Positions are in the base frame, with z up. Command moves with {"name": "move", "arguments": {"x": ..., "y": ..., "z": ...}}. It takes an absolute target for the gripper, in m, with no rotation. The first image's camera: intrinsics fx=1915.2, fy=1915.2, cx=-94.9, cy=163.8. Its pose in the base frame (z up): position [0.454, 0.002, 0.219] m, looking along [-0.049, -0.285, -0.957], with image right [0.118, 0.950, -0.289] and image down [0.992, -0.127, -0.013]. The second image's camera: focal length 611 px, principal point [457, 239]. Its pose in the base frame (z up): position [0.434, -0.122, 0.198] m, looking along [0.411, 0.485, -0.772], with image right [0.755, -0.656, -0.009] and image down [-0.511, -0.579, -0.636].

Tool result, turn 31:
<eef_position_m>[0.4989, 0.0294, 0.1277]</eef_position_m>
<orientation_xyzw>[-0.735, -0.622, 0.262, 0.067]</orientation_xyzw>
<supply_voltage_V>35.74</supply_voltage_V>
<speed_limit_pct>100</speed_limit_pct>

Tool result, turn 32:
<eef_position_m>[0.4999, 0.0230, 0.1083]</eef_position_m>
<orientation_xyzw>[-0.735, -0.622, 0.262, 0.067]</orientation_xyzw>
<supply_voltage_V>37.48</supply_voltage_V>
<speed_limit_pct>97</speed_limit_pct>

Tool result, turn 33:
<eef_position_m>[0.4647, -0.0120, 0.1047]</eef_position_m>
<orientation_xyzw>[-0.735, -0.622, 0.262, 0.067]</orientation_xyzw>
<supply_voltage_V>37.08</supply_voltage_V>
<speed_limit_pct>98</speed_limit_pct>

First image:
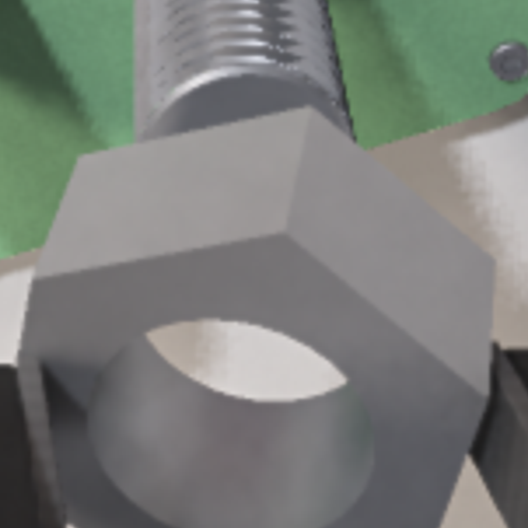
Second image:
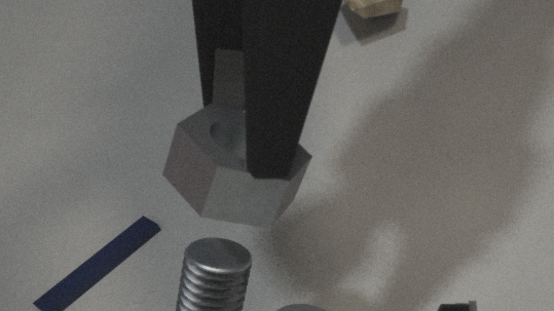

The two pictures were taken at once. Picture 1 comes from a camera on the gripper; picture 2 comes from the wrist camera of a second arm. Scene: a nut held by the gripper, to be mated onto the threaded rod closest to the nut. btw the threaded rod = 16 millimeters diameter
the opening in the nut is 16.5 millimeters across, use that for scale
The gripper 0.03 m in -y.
{"name": "move", "arguments": {"x": 0.4647, "y": -0.0420, "z": 0.1047}}

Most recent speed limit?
98%

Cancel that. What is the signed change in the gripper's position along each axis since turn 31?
[-0.0342, -0.0414, -0.0230]

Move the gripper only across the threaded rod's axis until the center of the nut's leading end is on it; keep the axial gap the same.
{"name": "move", "arguments": {"x": 0.4647, "y": -0.0120, "z": 0.1047}}
